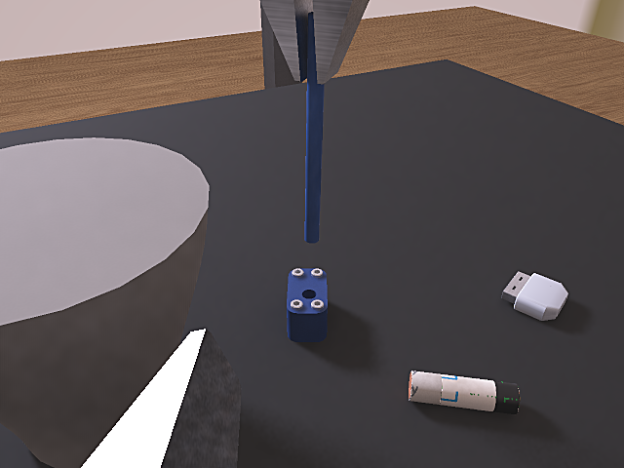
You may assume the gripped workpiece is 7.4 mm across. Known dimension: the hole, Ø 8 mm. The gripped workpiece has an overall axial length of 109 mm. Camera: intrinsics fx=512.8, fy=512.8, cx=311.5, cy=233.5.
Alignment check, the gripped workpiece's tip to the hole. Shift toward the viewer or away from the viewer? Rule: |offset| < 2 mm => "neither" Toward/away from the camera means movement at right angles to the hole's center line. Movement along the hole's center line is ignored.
neither

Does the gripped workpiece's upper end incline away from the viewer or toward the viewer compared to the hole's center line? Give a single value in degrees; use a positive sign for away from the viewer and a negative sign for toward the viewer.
0

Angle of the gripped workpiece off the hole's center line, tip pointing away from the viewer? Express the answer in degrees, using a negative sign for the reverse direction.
0

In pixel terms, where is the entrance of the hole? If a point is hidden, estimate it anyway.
[309, 294]

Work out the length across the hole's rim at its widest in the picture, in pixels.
14

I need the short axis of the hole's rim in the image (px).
9

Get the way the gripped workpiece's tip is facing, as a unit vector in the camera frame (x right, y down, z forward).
[-0.02, 0.82, 0.57]

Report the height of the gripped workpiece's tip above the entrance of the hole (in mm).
37.1

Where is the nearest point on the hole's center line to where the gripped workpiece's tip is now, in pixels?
[309, 239]

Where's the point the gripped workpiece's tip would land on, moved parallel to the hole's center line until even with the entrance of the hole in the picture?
[311, 294]
